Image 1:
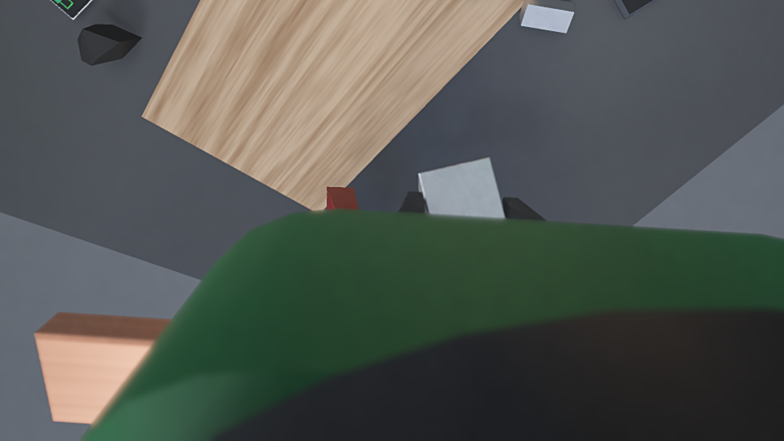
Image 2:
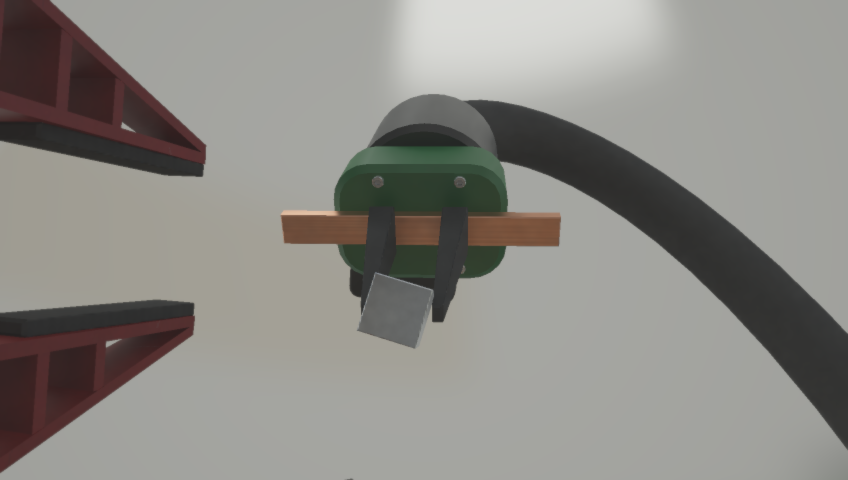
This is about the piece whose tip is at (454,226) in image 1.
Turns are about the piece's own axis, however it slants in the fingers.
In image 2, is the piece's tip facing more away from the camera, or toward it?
toward
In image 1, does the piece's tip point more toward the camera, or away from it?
away
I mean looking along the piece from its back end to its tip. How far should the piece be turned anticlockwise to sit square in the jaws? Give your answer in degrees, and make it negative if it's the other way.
-16
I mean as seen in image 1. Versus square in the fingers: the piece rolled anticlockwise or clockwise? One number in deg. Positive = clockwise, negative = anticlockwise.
-16
